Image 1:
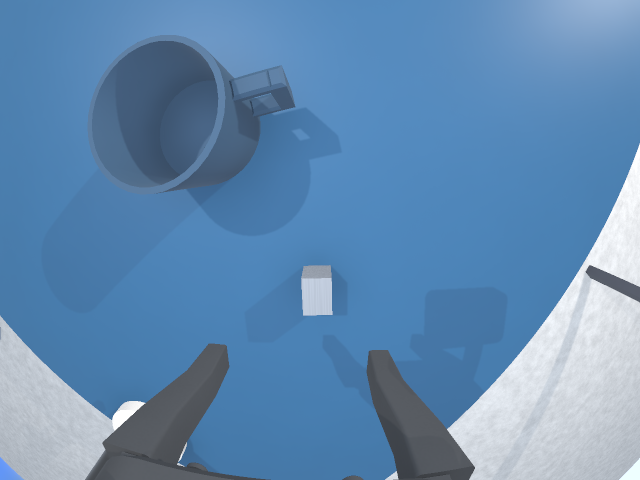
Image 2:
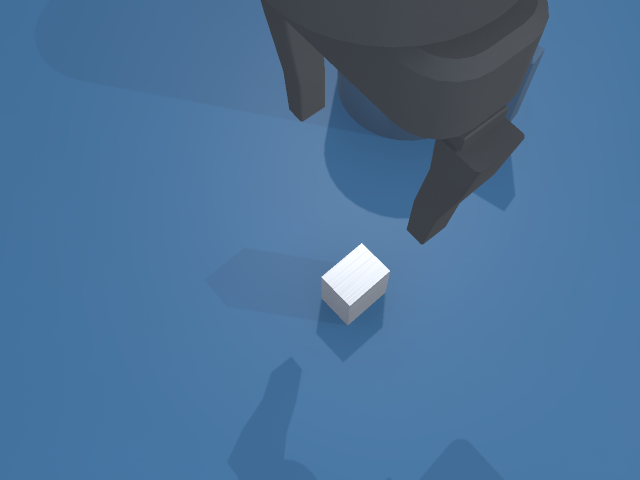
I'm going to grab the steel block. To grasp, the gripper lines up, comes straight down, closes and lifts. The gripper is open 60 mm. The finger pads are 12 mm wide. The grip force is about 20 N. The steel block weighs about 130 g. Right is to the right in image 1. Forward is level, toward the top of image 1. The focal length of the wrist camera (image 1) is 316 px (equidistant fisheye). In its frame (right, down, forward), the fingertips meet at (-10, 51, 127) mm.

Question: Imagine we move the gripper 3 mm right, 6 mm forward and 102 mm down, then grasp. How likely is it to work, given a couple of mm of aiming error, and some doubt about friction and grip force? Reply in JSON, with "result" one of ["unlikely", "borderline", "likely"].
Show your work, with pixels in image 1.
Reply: Open fingertips: (269, 273) and (353, 275)
Their height above the table: 14 mm
Way in: clear.
The fingers overlap it by 16 mm from their tips.
Width at the pads: 20 mm
Once gripped, the pads press on it head-on.
Weight: about 130 g
Center of mass: (317, 289), 11 mm horizontally from the middle of where it's gripped
The pads can hold that.
Answer: {"result": "likely"}

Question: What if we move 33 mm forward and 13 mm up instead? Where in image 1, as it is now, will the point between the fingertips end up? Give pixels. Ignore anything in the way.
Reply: (291, 302)

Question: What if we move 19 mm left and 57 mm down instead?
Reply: (272, 306)
